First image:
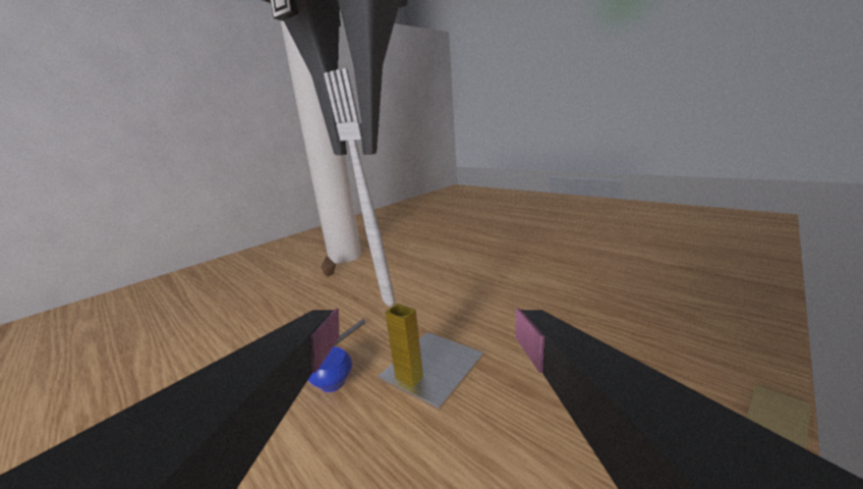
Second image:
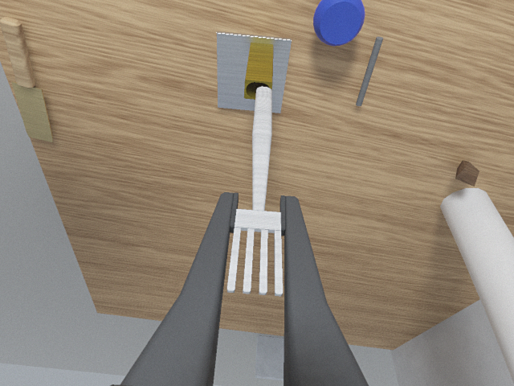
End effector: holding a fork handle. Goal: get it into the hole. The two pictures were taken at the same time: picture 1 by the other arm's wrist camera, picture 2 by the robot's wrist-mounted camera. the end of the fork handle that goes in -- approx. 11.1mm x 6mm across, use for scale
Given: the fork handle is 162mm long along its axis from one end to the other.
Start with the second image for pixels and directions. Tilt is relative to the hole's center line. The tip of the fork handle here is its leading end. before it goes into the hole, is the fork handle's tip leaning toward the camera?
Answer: no
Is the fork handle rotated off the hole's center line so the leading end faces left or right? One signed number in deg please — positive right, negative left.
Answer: 0
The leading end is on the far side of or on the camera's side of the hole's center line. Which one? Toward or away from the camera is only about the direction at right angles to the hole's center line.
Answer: camera's side
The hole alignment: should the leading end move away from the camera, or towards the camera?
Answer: away
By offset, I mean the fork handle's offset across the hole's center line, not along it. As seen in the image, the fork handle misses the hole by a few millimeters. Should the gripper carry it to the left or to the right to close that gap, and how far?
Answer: To the left, 4 mm
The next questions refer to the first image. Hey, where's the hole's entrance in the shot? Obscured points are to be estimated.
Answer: (400, 310)
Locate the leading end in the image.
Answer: (390, 304)
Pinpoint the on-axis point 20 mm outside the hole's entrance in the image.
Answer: (397, 288)
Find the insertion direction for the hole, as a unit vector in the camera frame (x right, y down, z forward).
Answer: [0.09, 0.93, 0.36]
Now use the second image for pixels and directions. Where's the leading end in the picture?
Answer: (264, 89)
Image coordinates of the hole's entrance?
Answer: (258, 90)
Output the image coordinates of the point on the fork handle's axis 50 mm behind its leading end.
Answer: (262, 124)
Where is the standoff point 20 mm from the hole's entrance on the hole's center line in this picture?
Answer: (256, 105)
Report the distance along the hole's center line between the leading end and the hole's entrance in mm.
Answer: 8 mm
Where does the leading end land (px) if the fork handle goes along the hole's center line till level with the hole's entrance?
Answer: (264, 83)
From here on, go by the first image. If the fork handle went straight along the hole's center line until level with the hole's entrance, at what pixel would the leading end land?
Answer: (391, 312)
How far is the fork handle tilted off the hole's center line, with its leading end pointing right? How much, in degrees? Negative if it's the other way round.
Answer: 4
